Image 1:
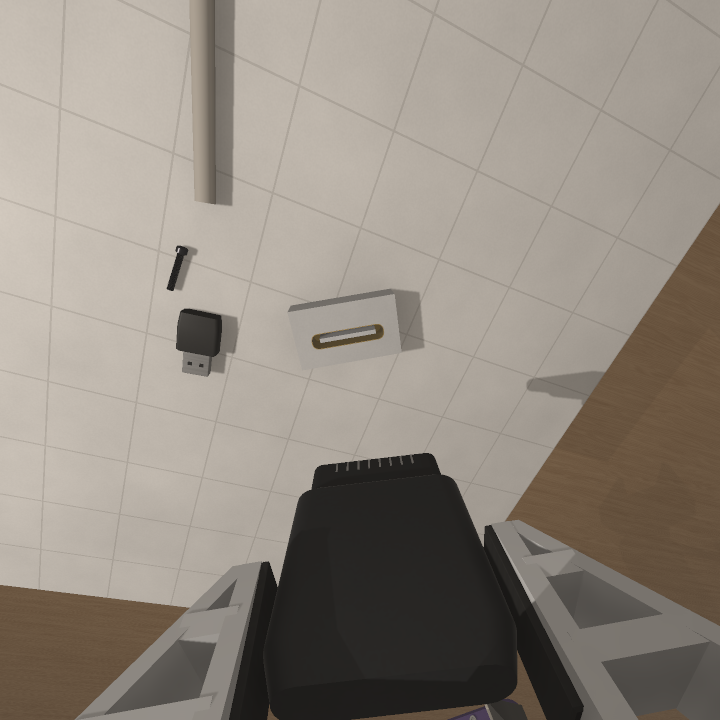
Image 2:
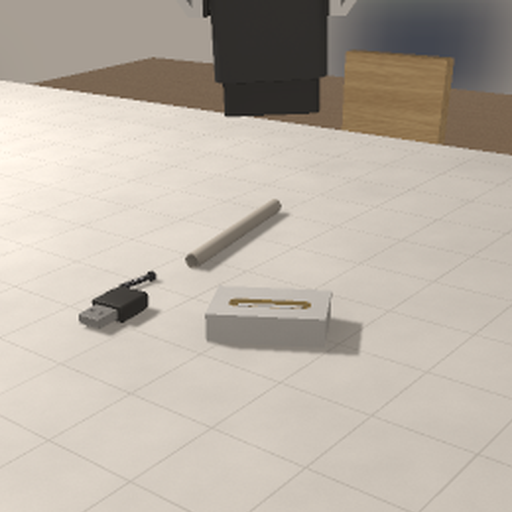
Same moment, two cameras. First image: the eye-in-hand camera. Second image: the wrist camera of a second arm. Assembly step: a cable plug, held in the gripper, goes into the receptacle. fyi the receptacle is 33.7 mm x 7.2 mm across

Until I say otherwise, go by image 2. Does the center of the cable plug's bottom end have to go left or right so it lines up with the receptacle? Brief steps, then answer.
Leading end at (271, 114), receptacle at (269, 303)
Gap along the axis ≈ 76.1 mm
Pushed straight in, it lands at (271, 316)
Its miss has a component of 1.9 px right
Scale that way ≈ 2.45 px/mm
Offset = 1.9 / 2.45 = 0.8 mm
Final answer: Left

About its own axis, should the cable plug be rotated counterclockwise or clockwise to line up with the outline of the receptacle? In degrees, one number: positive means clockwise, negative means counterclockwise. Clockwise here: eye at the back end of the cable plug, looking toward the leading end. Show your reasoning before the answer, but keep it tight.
Across its leading end, its midline runs from (225, 116) to (319, 112)
Matched to the receptacle, that would run from (225, 116) to (319, 111)
So it's rolled about 2° clockwise
Final answer: -2

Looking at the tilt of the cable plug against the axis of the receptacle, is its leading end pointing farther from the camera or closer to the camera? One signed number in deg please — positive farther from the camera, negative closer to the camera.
-5

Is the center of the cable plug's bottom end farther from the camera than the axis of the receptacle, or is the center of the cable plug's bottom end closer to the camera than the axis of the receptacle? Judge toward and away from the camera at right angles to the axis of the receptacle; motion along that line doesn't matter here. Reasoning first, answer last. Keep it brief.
Image 2: leading end at (271, 114), receptacle at (269, 303)
Image 1: leading end at (375, 468), receptacle at (348, 336)
Let g be the gap along the axis, d the offset away from image 2's camera, and s the offset to the right in image 2
s ≈ 0.8 mm
In image 2 it looks 64.6 mm out along the axis: 0.92 g + 0.4 d = 64.6
In image 1 it looks 36.8 mm out along the axis: 0.33 g - 0.92 d - 0.19 s = 36.8
Solving: g = 75.9 mm, d = -13.0 mm
Final answer: Closer

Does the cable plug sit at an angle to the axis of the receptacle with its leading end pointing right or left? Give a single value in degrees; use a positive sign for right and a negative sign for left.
2

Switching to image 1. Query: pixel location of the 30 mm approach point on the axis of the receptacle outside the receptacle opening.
(350, 362)

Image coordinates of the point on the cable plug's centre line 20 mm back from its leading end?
(380, 526)

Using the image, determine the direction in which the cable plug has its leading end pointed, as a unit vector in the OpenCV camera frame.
[-0.03, -0.31, 0.95]

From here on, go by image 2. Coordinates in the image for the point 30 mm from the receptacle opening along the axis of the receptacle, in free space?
(269, 232)

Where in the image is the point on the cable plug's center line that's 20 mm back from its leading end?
(269, 49)

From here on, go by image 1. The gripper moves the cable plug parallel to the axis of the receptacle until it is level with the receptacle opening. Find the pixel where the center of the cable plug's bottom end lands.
(357, 359)
